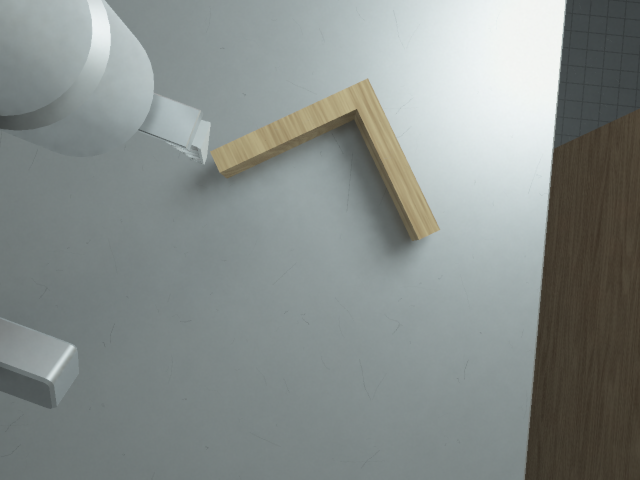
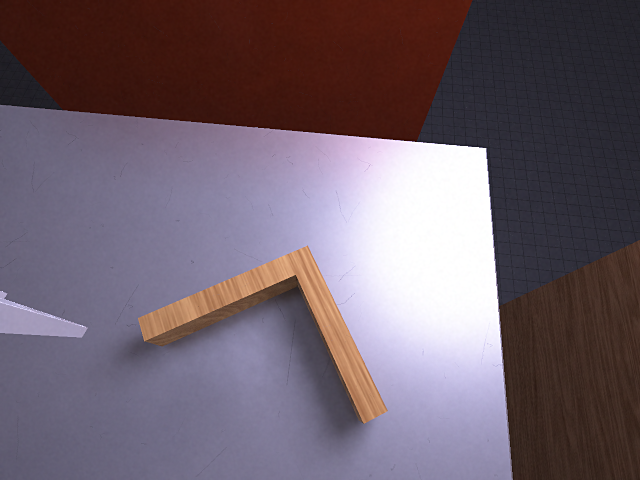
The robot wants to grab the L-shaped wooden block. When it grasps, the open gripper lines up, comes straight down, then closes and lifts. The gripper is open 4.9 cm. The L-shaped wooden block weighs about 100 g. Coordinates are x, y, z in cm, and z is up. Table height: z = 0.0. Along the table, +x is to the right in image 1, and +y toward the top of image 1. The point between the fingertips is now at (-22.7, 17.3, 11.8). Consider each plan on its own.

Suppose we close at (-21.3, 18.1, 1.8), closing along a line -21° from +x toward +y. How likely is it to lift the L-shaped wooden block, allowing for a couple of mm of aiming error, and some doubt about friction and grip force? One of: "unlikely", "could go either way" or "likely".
unlikely

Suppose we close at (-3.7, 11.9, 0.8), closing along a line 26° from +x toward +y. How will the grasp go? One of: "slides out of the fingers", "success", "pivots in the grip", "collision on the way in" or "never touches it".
success
